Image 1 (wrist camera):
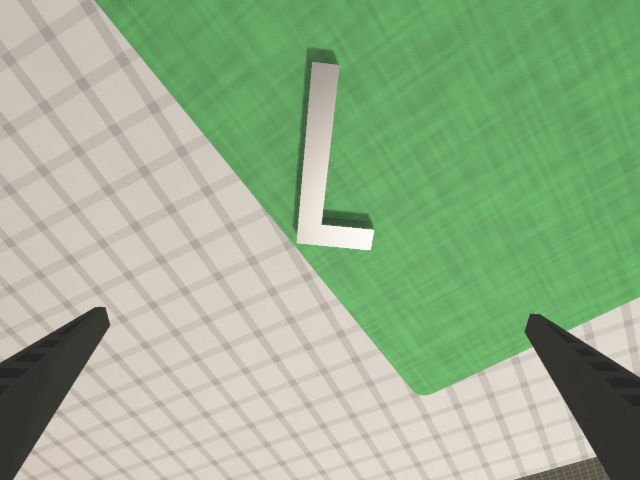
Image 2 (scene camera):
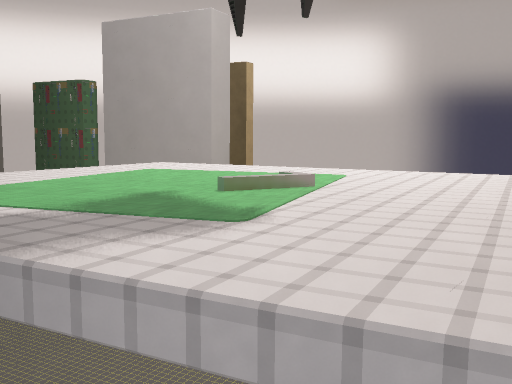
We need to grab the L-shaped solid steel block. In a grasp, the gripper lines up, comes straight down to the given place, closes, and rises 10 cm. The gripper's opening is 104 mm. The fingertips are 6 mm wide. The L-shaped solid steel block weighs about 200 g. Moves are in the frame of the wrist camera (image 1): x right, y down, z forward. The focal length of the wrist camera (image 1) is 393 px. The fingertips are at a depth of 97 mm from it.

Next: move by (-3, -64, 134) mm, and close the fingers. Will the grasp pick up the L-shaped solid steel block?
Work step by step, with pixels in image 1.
Open fingertips: (226, 164) and (402, 167)
Their height above the table: 8 mm
Way in: clear.
The fingers overlap it by 5 mm from their tips.
Width at the pads: 14 mm
Once gripped, the pads press on it head-on.
Weight: about 200 g
Center of mass: (323, 178), 9 mm horizontally from the middle of where it's gripped
The pads can hold that.
Answer: Yes.

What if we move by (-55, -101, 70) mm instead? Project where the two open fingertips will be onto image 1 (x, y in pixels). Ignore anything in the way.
(67, 47) and (310, 51)

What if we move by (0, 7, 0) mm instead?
(108, 346) and (527, 353)

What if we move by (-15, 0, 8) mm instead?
(70, 310) and (456, 316)
